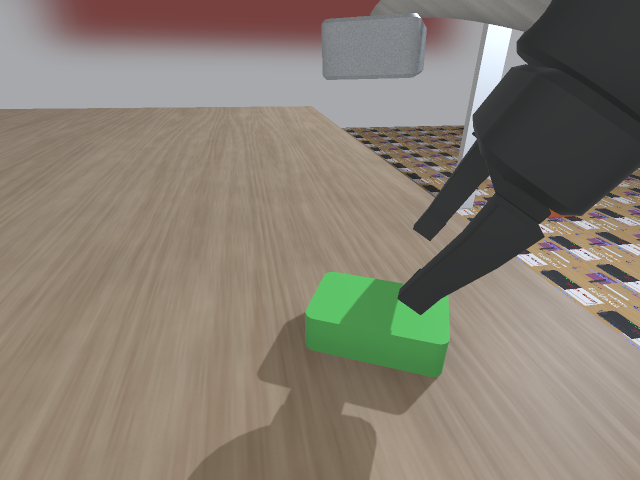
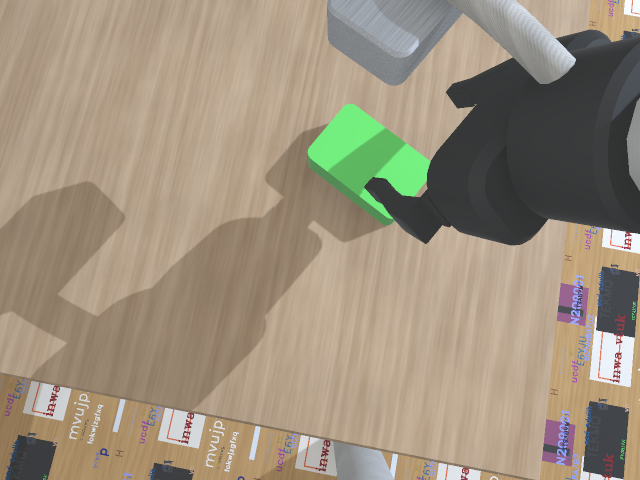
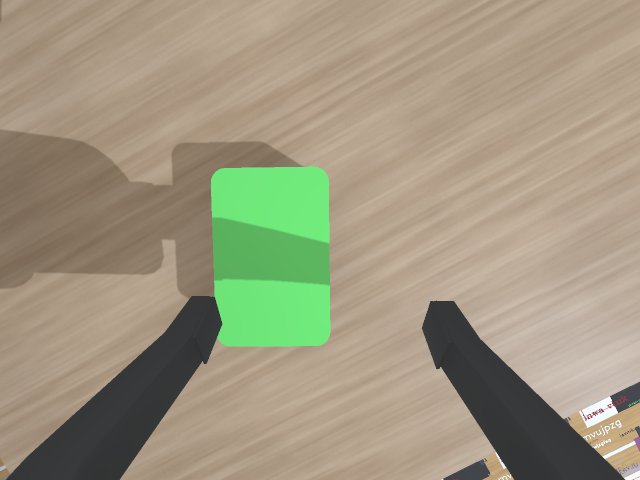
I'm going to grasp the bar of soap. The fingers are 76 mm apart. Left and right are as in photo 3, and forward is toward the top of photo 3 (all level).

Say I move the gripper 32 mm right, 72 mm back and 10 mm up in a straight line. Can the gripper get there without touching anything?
Yes
